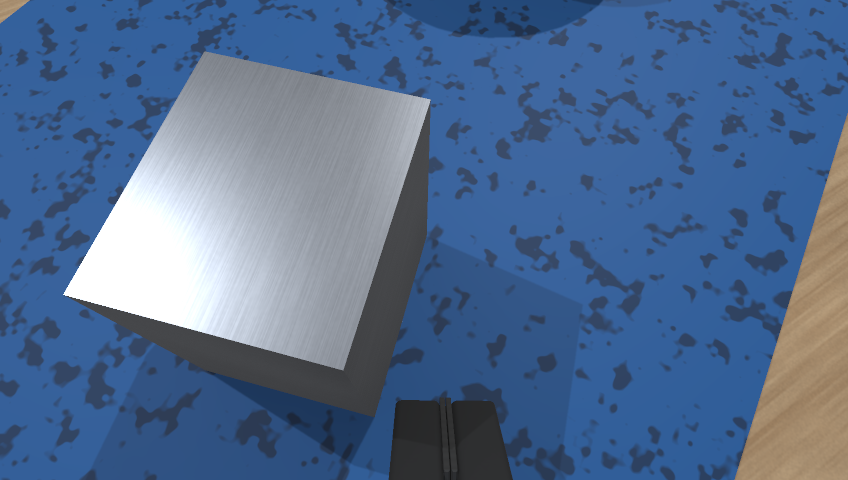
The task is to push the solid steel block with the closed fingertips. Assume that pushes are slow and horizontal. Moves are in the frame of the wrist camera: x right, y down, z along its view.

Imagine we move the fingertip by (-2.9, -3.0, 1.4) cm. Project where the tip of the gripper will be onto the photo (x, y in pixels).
(326, 297)

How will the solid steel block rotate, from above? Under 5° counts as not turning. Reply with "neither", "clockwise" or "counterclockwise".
clockwise

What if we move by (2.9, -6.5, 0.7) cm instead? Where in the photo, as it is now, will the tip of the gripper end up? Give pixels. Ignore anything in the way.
(564, 154)
